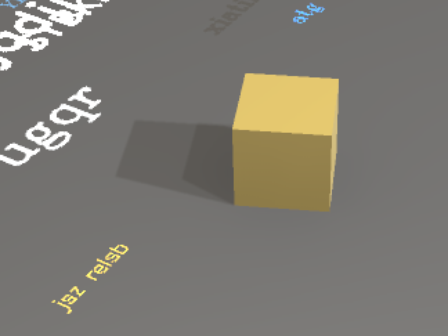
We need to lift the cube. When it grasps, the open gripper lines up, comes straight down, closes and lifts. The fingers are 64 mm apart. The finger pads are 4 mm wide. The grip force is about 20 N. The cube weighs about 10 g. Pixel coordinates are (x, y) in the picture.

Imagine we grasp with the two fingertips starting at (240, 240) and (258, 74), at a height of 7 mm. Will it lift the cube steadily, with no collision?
Yes.
